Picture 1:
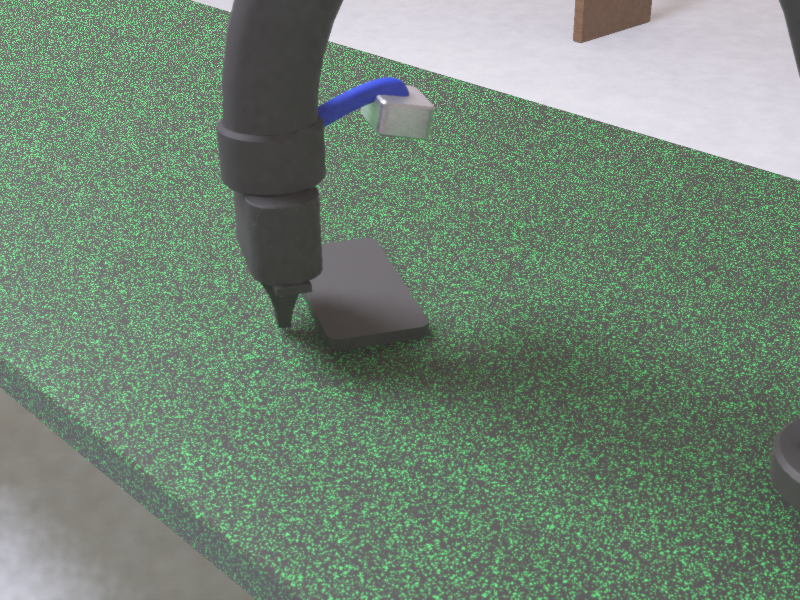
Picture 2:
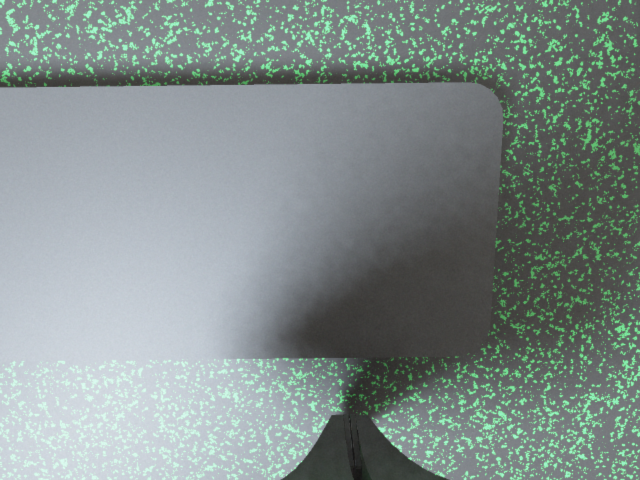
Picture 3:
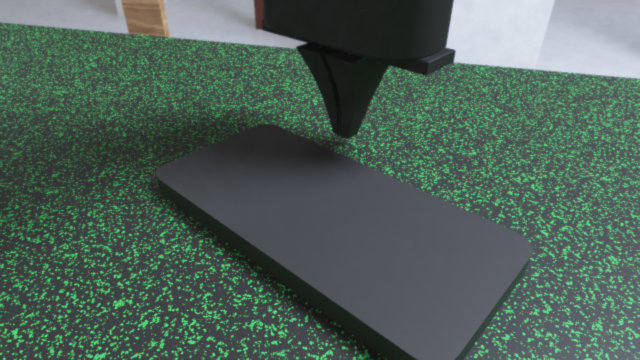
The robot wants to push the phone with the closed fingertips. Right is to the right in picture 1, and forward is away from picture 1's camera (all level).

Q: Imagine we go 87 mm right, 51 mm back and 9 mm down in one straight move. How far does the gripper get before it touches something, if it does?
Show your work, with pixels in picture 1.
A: Path of the gripper's tip: (283, 325) to (407, 372)
Height above the table: 5 mm to -4 mm
After 28 mm, a finger hits the phone at (323, 327).
Answer: About 28 mm
